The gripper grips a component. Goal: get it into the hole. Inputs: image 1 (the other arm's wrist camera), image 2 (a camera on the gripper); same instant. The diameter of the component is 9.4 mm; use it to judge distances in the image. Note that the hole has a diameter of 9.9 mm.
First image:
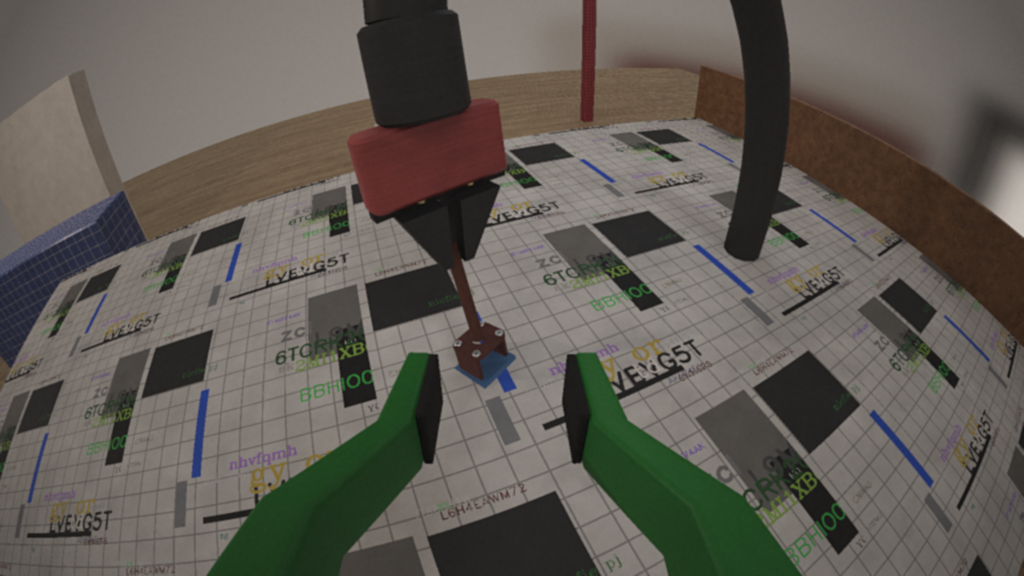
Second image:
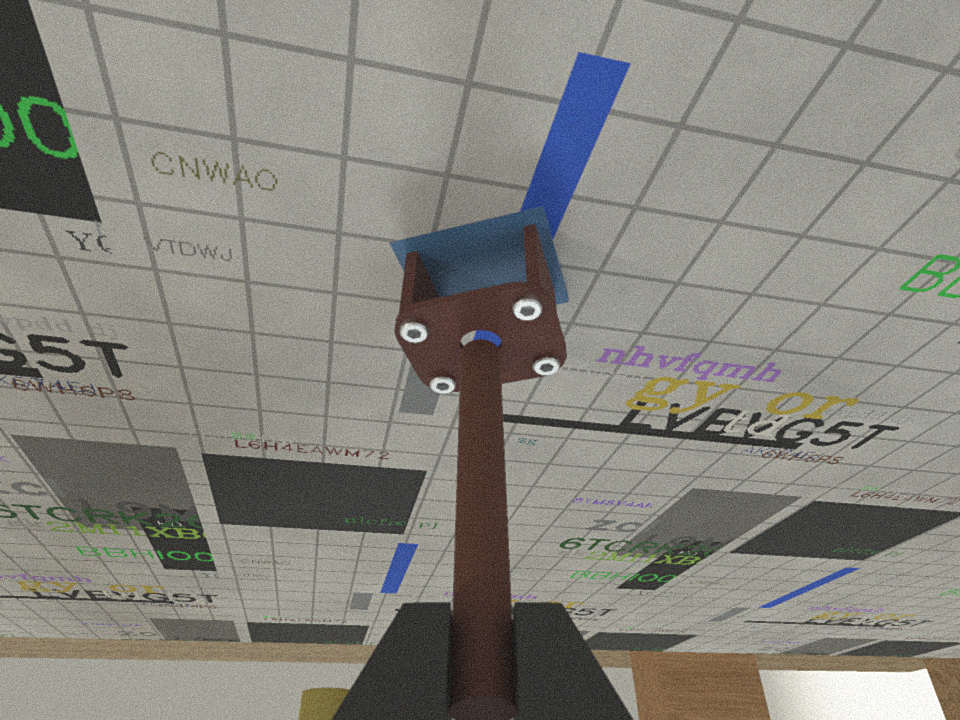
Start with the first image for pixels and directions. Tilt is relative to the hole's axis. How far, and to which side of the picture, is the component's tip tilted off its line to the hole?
3° to the right
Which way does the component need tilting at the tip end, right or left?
Left
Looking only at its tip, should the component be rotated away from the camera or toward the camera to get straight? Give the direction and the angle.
Away from the camera, 10°
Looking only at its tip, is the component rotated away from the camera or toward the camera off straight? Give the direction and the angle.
Toward the camera, 10°
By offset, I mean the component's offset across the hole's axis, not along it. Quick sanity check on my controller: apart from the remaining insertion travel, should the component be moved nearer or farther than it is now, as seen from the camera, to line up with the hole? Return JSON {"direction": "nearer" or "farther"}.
{"direction": "farther"}
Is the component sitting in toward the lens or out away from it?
in
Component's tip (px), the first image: x=478, y=338
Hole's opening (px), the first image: x=478, y=339
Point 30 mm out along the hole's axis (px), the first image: x=471, y=310
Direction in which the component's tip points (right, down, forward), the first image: [0.21, 0.87, 0.44]
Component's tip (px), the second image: x=480, y=355
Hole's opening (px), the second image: x=480, y=344
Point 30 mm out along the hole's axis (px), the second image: x=479, y=452
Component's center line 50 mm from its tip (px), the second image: x=481, y=531
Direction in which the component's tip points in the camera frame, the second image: [-0.01, -0.63, 0.78]
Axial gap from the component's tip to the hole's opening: 2.1 mm
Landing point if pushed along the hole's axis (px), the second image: x=480, y=348
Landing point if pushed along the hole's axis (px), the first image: x=479, y=340
